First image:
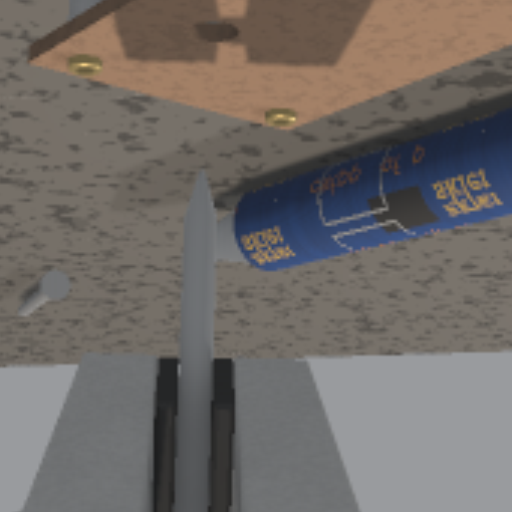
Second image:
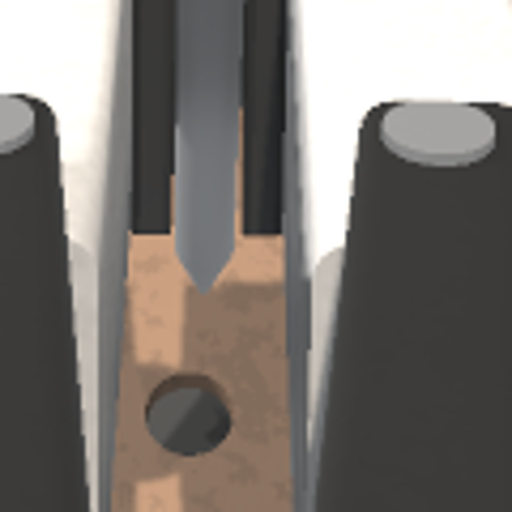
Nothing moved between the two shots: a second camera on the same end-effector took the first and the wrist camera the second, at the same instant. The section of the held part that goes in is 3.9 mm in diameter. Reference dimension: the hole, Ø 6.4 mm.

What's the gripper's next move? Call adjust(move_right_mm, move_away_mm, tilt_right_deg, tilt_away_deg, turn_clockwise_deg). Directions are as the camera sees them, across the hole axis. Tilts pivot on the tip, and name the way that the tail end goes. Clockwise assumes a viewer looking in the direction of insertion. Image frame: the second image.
adjust(-0.8, 0.0, 0, 0, 0)
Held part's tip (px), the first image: (202, 170)
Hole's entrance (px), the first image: (213, 31)
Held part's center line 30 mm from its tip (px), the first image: (193, 425)
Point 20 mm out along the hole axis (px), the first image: (209, 190)
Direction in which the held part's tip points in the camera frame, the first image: [0.03, -0.97, 0.24]
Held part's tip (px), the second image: (203, 290)
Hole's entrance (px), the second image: (189, 413)
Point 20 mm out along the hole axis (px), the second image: (190, 272)
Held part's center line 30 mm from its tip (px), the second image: (209, 35)
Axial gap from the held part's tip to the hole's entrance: 17.6 mm
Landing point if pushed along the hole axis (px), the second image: (201, 413)
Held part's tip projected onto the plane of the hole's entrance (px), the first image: (206, 31)
